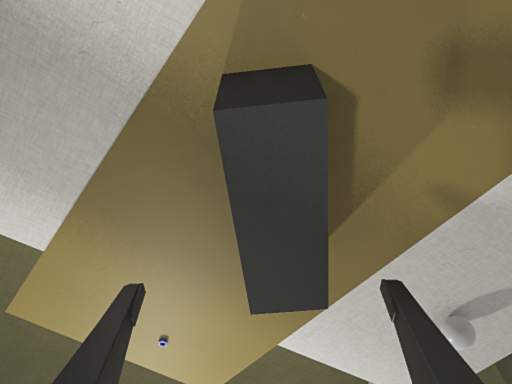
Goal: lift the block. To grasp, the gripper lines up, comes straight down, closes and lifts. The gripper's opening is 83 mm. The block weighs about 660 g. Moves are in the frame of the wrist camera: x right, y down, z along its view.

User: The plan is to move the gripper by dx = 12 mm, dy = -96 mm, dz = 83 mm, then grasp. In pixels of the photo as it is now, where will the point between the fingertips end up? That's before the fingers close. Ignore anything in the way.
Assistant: (280, 82)

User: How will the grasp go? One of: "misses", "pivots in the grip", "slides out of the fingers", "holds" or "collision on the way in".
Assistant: slides out of the fingers
